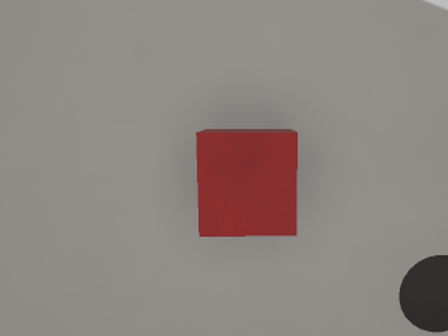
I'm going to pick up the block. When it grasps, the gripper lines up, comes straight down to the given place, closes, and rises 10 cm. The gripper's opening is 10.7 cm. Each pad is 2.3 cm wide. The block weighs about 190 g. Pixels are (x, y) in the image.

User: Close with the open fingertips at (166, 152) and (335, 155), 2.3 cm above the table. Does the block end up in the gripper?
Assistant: Yes
